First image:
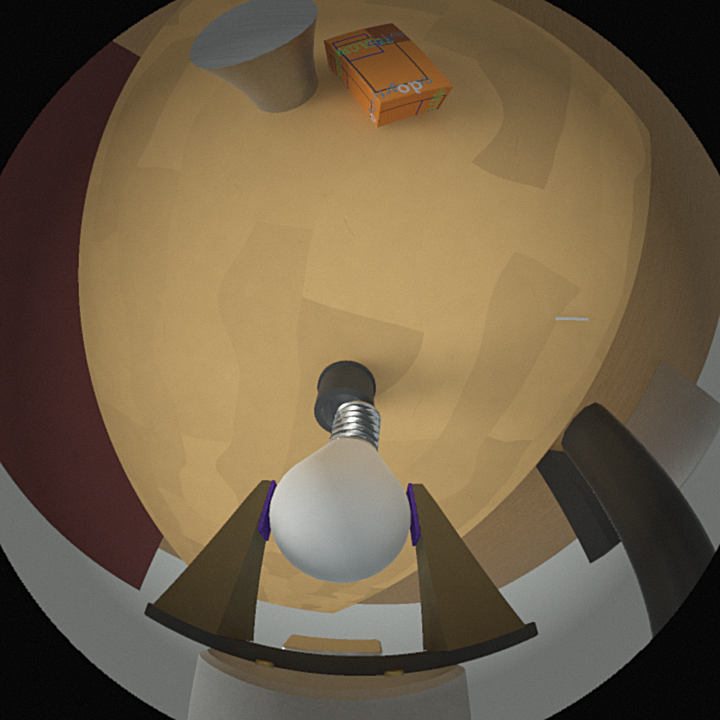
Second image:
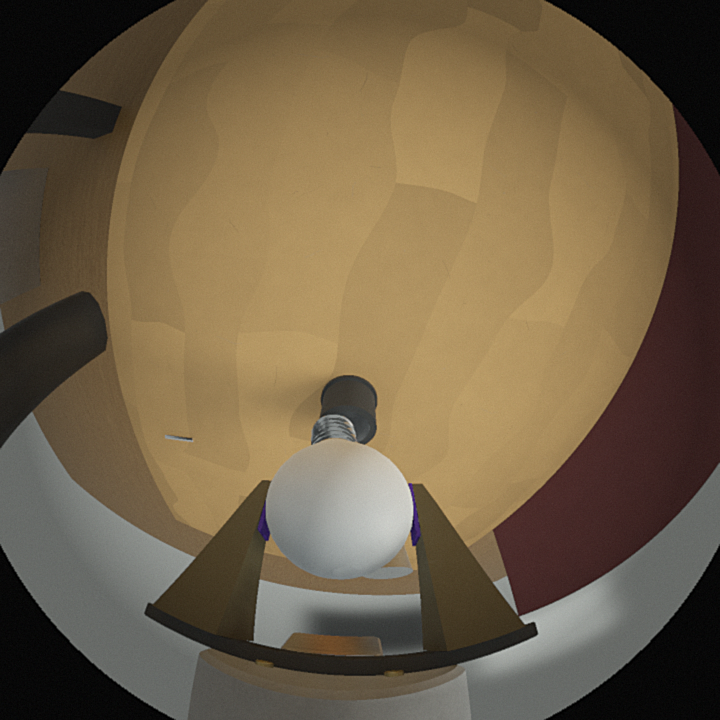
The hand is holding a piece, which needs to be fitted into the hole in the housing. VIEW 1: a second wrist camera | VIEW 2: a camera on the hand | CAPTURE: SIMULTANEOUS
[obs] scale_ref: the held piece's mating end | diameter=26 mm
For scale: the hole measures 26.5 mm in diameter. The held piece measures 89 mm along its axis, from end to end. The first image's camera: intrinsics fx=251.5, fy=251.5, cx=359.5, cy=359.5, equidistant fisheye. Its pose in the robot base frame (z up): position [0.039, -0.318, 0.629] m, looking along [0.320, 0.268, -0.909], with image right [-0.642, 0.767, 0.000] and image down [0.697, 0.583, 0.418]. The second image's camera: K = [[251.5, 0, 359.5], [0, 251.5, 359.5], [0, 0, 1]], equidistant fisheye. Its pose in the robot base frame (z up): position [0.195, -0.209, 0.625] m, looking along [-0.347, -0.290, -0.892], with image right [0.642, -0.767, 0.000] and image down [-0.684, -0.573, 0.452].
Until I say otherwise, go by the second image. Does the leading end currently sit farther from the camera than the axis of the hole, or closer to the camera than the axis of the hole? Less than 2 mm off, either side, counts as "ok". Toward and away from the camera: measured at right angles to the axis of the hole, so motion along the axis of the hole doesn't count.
ok

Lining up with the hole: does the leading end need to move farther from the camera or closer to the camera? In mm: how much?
1.3 mm closer

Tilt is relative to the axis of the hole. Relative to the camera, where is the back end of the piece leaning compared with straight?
Toward the camera

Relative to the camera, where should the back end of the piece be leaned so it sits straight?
Away from the camera

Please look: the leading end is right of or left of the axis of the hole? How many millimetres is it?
8.2 mm left

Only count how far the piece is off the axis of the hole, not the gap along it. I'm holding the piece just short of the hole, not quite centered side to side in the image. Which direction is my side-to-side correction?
Rightward.

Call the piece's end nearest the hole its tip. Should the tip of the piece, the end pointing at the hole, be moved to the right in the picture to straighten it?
Yes
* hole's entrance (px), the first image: [344, 413]
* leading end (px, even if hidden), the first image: [358, 416]
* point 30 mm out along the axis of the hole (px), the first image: [341, 450]
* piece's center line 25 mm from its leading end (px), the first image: [352, 452]
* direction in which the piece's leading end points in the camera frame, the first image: [0.13, -0.57, 0.82]
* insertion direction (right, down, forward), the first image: [0.00, -0.42, 0.91]
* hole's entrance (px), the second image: [347, 428]
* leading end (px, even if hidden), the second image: [333, 431]
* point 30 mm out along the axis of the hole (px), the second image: [345, 467]
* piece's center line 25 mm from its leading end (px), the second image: [335, 458]
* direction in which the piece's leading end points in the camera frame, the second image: [-0.13, -0.29, 0.95]
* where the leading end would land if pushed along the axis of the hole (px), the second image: [333, 428]
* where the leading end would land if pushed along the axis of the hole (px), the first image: [358, 413]

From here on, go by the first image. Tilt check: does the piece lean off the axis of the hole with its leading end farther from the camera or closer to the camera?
closer

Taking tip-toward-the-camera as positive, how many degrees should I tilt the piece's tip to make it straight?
-10 degrees
